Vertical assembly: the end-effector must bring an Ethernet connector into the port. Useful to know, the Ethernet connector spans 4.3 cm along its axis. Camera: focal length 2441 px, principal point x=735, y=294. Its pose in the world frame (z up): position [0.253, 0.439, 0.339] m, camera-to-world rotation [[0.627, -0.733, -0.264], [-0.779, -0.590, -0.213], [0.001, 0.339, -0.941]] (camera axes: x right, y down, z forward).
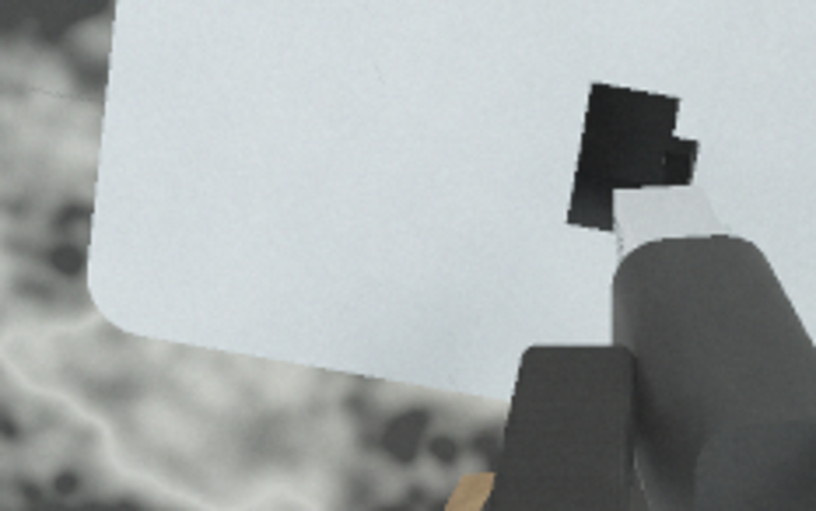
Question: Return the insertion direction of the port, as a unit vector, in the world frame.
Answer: [0.00, 0.00, -1.00]

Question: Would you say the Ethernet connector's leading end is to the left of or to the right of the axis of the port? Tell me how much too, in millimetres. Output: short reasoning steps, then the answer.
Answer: Tip at x=657, y=256, port at x=622, y=161
Gap along the axis ≈ 13.1 mm
Pushed straight in, it lands at x=662, y=205
Its miss has a component of 44.5 px right
Scale that way ≈ 12.23 px/mm
Offset = 44.5 / 12.23 = 3.6 mm
Answer: 3.6 mm right

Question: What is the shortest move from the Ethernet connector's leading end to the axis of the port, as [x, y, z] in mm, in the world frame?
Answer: [0.9, 4.8, 0.0]

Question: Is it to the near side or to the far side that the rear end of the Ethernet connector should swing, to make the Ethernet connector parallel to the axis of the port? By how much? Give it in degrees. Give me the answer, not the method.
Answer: 1 degree to the near side

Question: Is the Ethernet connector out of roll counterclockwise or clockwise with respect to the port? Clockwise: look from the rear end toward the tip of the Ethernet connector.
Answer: Counterclockwise

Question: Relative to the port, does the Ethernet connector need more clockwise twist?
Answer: Yes.

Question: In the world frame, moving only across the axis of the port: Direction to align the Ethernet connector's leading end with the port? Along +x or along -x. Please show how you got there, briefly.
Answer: Move right ≈ -3.6 mm, along [0.52, -0.85, 0.00]
Move to the far side ≈ -3.3 mm, along [-0.85, -0.52, 0.00]
x: -3.6 × 0.52 + -3.3 × -0.85 = 0.9 mm
Answer: +x

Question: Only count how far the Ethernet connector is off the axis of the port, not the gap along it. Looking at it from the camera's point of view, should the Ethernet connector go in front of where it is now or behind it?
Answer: front

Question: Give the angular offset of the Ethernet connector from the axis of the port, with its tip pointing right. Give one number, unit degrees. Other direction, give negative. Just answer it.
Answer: -11

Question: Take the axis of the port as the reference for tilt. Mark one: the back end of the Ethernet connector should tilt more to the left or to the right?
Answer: left

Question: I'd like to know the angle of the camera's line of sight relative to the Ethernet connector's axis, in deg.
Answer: 23

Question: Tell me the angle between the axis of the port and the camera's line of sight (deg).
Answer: 17

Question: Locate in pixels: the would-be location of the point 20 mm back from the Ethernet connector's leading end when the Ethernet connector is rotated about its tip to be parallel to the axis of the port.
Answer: x=649, y=350
